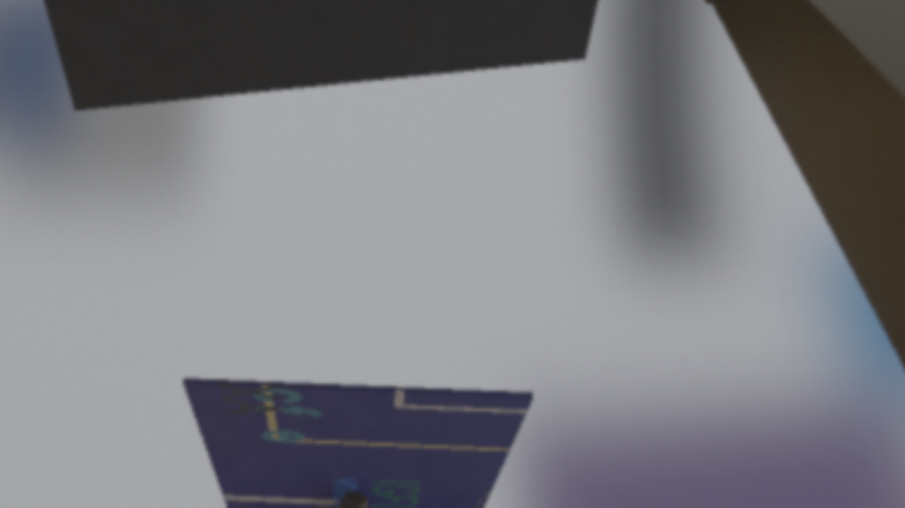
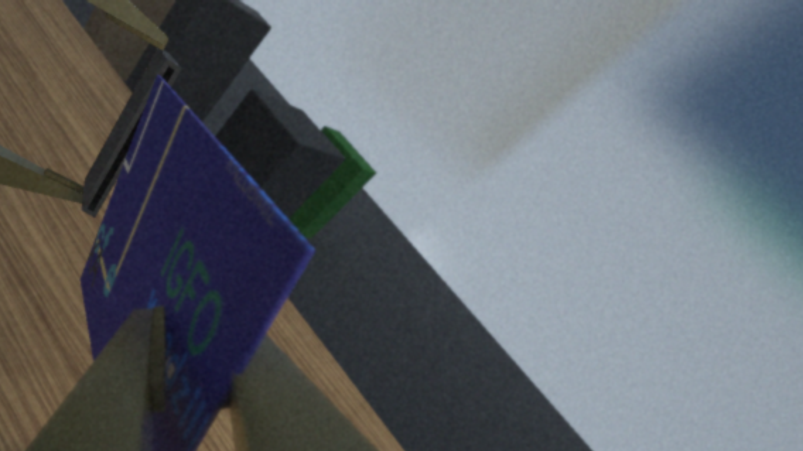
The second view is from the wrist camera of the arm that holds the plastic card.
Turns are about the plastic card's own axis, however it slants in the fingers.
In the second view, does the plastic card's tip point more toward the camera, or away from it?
Away
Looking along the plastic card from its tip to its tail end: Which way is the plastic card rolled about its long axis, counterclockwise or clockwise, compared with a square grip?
Counterclockwise
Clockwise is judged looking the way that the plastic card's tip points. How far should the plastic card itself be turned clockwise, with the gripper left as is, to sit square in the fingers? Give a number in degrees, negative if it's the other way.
-27
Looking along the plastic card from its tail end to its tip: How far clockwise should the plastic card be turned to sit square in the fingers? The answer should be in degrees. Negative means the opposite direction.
-27
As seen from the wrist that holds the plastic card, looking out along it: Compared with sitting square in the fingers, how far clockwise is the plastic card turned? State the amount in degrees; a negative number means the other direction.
27
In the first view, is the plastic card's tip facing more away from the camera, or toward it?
Toward
